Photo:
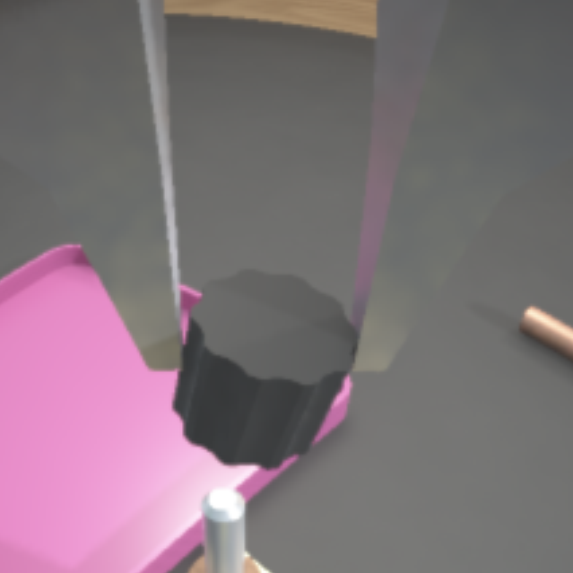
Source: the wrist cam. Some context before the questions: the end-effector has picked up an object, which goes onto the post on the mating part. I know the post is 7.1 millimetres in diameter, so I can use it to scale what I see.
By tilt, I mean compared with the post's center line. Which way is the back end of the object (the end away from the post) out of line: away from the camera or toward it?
Toward it
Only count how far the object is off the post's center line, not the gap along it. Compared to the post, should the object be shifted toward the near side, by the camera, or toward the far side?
Toward the far side, 2.9 mm.
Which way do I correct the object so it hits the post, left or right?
left
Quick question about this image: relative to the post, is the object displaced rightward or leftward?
It's displaced rightward.
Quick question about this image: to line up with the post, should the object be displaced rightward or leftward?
It should be displaced leftward.
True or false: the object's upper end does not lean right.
false
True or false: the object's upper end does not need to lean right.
true
